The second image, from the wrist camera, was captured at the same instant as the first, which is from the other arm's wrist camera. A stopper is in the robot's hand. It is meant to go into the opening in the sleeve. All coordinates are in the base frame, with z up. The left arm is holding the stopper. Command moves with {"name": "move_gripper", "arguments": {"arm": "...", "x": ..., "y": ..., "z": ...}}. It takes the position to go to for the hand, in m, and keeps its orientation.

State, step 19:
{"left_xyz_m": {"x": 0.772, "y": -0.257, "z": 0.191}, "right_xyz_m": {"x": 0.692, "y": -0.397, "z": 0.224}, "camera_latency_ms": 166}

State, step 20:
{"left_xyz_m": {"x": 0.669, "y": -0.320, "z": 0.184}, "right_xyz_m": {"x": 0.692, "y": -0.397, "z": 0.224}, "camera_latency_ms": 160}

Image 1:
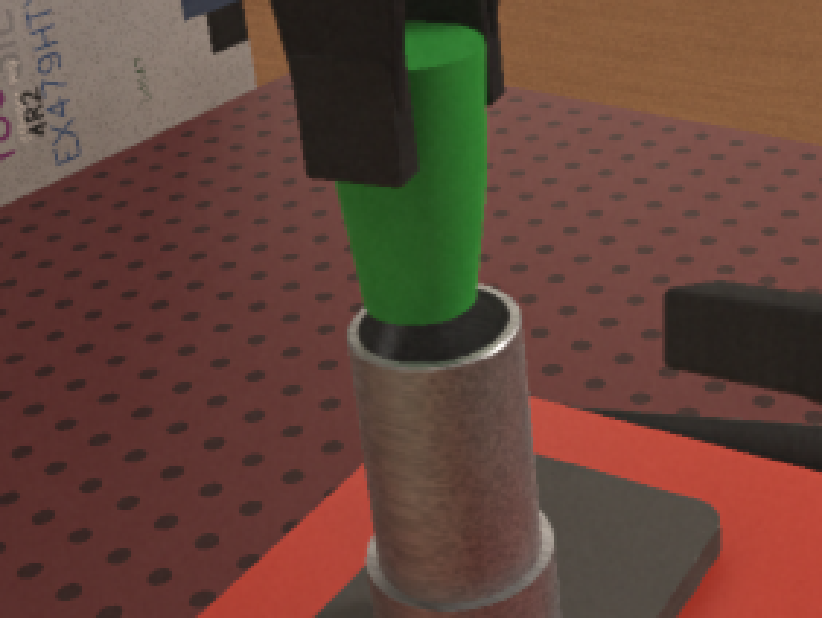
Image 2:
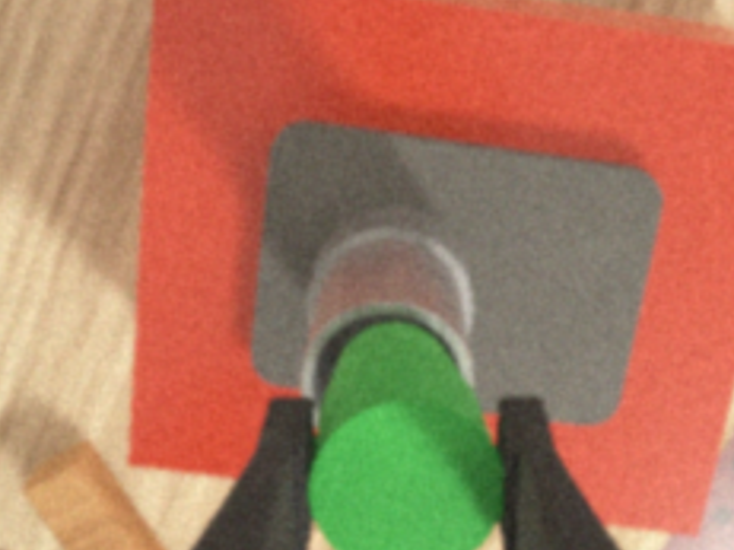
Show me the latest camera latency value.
160 ms

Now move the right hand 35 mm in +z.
{"name": "move_gripper", "arguments": {"arm": "right", "x": 0.692, "y": -0.397, "z": 0.259}}
